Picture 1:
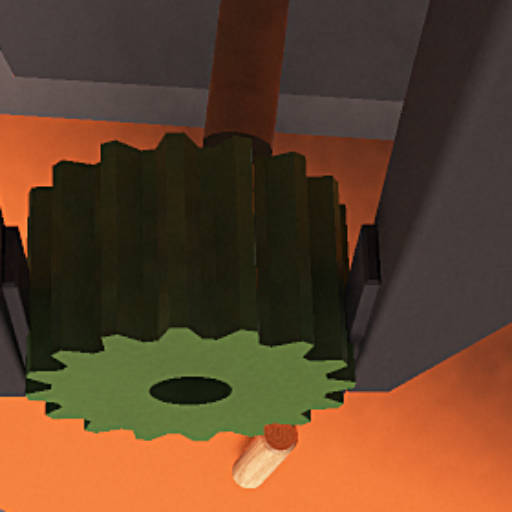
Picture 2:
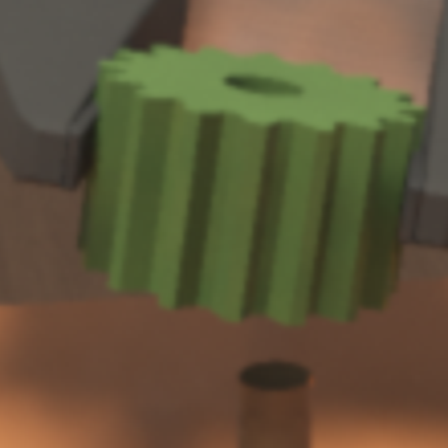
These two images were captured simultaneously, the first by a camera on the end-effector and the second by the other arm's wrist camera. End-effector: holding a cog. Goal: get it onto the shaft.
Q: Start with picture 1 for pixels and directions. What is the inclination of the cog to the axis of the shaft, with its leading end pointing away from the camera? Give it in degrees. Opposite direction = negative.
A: +4.2
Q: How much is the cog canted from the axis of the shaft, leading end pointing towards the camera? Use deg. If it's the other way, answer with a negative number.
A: -4.2
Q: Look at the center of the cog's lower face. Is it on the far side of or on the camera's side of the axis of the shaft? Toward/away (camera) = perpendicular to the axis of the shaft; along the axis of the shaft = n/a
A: Camera's side
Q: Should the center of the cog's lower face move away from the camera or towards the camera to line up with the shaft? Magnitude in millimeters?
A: Away, 4 mm
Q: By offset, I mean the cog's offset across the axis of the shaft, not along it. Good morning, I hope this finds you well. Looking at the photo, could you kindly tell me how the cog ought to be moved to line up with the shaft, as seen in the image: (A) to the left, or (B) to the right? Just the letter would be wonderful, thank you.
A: B
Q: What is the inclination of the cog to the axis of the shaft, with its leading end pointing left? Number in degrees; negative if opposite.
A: +7.6
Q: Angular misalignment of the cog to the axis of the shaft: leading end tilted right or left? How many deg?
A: Left, 7.6°
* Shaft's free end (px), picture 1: (237, 148)
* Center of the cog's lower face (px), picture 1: (187, 214)
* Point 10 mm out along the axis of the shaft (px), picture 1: (227, 235)
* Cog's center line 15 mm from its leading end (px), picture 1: (189, 350)
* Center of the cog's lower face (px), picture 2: (236, 269)
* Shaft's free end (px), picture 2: (275, 375)
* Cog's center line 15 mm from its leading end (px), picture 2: (257, 127)
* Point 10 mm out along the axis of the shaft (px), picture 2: (275, 283)
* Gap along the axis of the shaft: 10 mm
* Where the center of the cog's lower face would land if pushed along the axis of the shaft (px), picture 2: (237, 359)
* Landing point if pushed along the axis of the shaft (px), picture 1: (198, 126)
